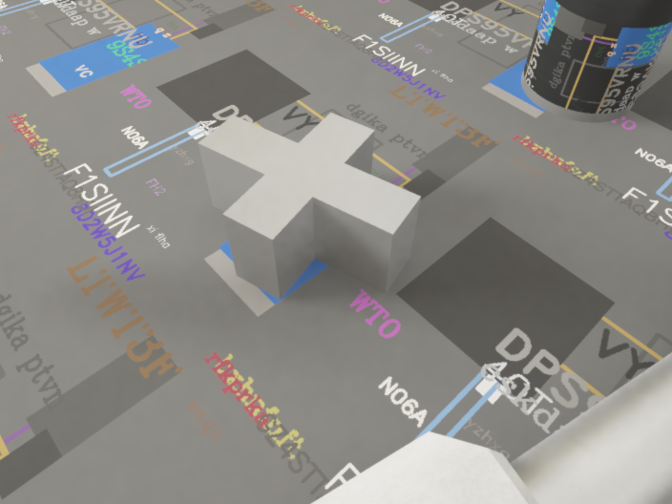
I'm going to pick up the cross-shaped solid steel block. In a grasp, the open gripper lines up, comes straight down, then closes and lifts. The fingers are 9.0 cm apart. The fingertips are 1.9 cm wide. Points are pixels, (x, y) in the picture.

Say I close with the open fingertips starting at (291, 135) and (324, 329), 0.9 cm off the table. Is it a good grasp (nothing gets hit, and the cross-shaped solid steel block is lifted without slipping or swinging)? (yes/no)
yes
